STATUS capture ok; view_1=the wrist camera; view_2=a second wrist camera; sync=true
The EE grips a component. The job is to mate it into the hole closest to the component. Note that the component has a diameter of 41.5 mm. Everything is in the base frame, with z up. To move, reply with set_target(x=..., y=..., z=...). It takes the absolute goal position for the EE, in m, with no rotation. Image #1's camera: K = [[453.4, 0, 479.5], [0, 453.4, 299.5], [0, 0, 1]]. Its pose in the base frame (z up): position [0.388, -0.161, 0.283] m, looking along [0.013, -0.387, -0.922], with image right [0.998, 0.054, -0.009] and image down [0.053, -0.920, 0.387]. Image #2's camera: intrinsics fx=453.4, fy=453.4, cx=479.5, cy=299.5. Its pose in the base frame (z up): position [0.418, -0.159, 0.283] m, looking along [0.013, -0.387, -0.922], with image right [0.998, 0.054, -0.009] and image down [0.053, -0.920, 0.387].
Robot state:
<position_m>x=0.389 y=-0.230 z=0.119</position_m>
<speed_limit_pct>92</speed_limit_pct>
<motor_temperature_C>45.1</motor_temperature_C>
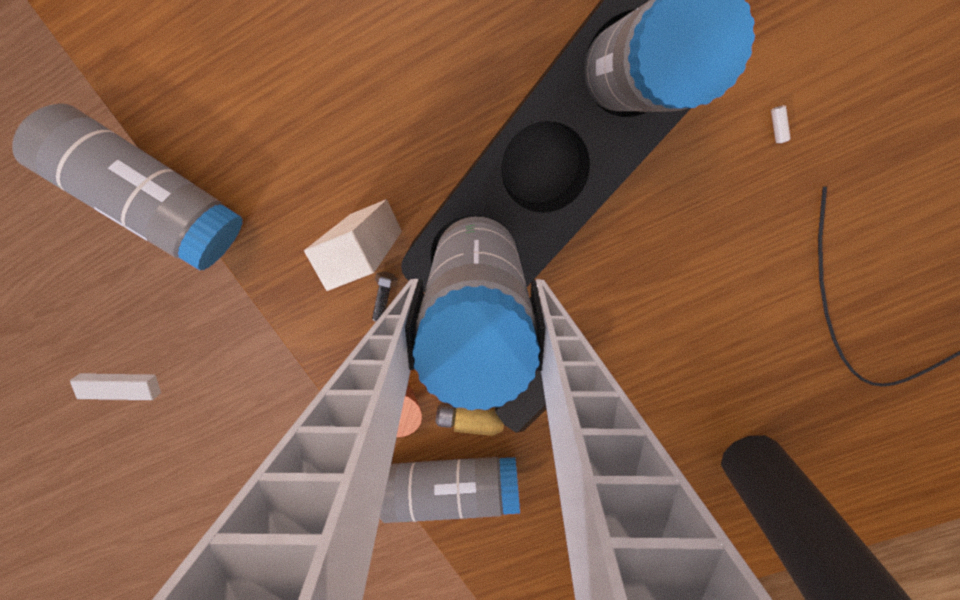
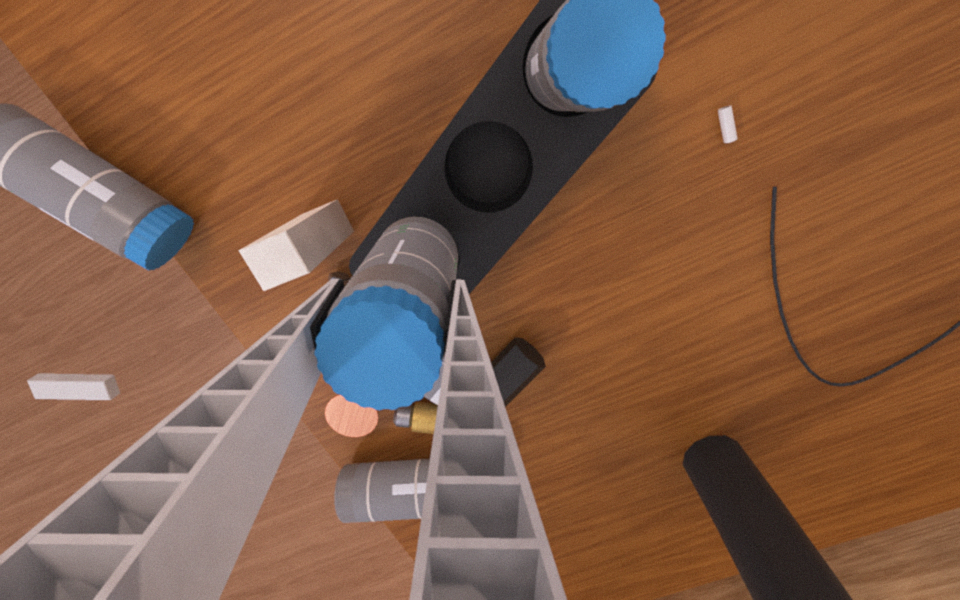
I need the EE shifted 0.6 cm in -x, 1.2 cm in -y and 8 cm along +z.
set_target(x=0.383, y=-0.242, z=0.199)

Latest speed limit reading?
92%

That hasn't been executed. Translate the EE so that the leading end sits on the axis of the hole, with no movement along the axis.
set_target(x=0.386, y=-0.239, z=0.119)
